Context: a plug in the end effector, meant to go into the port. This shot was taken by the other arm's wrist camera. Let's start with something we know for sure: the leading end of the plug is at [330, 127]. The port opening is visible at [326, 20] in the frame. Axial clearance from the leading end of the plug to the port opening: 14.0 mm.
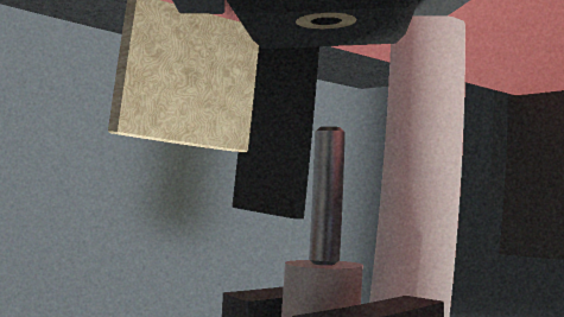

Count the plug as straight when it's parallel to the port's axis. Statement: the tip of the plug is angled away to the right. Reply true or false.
true
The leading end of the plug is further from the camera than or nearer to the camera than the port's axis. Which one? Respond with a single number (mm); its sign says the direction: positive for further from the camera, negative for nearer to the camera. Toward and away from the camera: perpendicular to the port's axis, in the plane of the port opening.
1.8
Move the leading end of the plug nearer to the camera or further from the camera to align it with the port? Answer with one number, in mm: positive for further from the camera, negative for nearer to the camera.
-1.8
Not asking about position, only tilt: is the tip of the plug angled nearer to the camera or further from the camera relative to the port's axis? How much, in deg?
2° further
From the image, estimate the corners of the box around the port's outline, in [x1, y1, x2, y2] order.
[310, 16, 341, 24]
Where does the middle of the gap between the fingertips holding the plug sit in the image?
[328, 299]
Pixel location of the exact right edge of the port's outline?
[342, 20]
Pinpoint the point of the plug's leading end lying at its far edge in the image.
[330, 128]
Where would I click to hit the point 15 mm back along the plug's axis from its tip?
[325, 241]
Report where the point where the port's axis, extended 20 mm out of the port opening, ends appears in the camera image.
[329, 172]
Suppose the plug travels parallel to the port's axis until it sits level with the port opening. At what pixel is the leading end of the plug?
[327, 24]
